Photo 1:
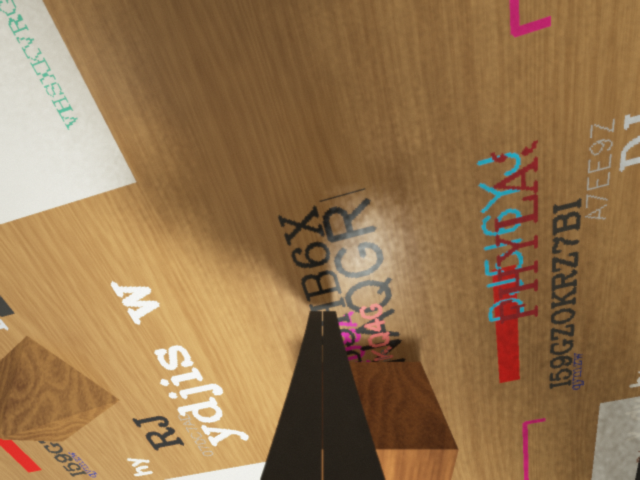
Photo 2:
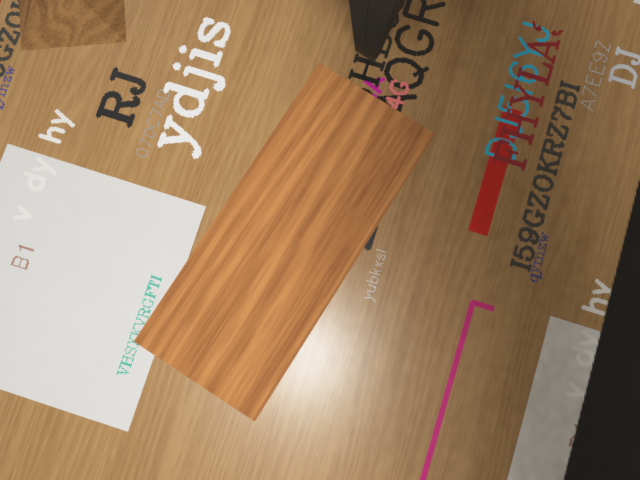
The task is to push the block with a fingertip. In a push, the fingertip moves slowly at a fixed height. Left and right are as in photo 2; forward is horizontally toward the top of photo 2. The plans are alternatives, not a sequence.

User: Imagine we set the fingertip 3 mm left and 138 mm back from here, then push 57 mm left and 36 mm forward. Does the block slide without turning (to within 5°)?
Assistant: No

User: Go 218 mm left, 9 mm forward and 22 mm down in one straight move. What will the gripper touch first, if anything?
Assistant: The table

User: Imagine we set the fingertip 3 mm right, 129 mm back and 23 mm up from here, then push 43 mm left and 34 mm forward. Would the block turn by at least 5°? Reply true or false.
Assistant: false

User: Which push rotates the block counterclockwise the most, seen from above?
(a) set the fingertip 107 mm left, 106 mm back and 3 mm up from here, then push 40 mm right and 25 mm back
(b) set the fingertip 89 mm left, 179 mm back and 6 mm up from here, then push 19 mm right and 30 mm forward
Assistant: (a)

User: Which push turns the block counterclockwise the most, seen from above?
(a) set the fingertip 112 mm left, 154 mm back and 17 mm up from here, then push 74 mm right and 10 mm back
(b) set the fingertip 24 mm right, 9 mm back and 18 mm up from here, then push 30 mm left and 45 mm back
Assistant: (a)

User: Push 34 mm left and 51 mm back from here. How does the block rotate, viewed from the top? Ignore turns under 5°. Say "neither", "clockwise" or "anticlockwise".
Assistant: anticlockwise

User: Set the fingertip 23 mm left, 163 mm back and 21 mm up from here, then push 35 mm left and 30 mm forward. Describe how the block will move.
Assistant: It slides, and turns clockwise by about 20° (seen from above).

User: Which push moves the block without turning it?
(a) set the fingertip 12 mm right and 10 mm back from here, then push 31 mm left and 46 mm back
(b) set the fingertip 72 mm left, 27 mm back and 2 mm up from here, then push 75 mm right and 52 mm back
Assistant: (a)

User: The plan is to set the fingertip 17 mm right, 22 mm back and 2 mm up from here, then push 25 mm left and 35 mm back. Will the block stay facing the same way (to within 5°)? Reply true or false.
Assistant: true

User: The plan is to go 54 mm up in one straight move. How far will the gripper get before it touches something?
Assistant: All the way
